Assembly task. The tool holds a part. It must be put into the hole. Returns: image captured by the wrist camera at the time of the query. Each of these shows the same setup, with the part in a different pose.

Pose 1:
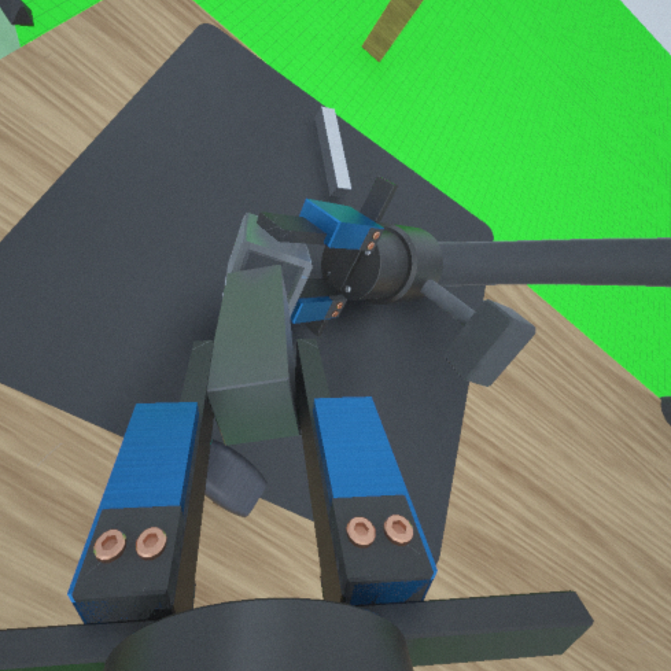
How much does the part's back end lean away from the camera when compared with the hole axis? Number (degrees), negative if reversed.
1
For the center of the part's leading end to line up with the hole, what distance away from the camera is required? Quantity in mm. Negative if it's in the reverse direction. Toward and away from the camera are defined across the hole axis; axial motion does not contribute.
-1
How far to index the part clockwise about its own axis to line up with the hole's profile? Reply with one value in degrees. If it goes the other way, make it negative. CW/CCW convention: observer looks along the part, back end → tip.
30

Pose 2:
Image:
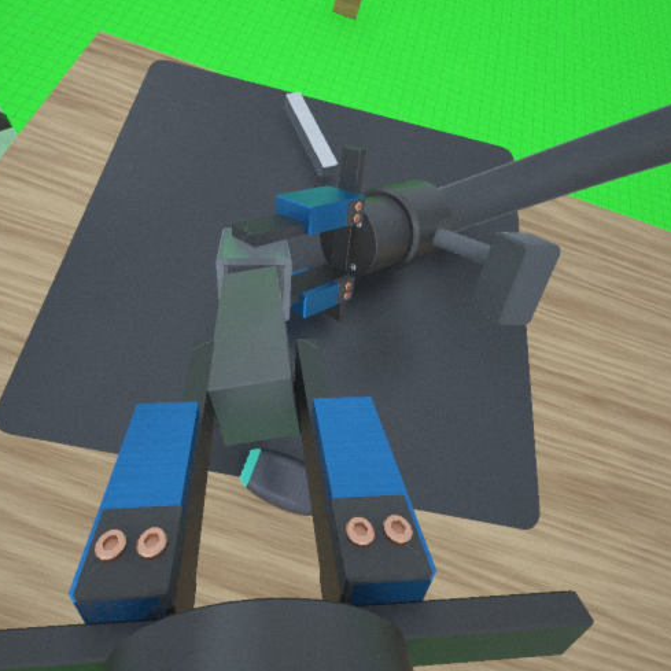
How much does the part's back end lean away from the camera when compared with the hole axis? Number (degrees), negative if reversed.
0
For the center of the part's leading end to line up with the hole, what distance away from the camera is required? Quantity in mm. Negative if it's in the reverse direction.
3
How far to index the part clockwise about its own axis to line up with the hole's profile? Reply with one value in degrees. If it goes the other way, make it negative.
10
